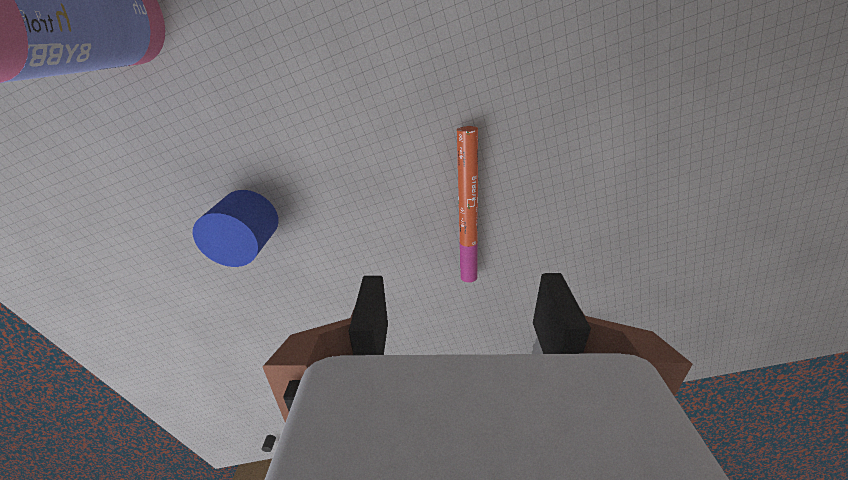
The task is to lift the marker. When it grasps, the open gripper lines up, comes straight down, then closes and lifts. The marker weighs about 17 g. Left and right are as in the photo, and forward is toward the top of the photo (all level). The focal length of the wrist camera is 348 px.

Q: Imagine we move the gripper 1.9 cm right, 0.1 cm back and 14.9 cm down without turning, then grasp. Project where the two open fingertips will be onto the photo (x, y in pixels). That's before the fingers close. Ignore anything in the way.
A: [432, 170] and [510, 168]

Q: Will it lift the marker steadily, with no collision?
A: No.
